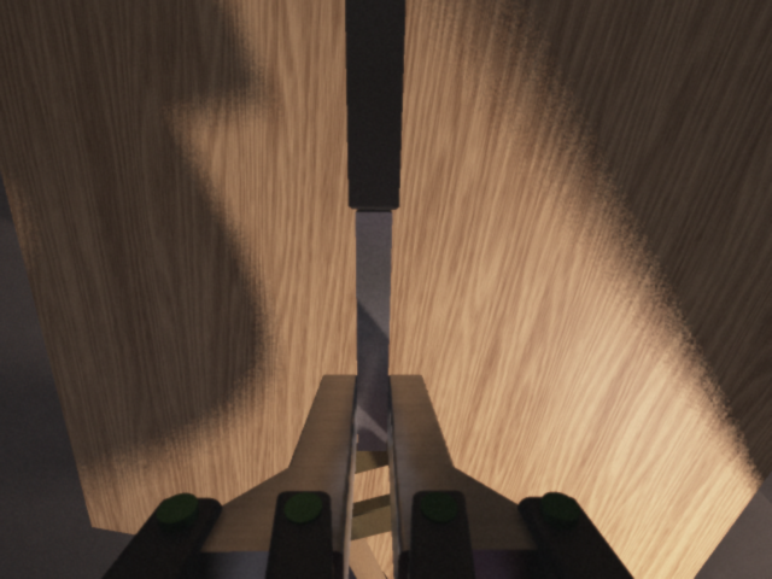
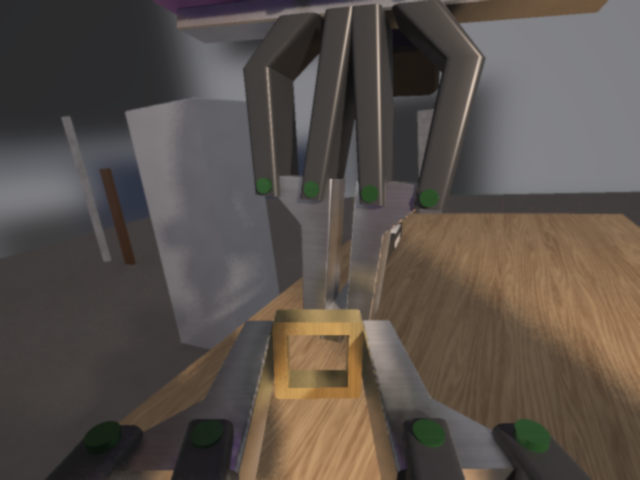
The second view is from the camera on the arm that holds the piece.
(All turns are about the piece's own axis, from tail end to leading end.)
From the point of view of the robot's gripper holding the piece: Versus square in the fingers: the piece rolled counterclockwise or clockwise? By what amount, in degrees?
0°
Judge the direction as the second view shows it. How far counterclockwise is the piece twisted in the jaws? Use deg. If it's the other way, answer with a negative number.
0
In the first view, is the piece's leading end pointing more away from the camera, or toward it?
toward
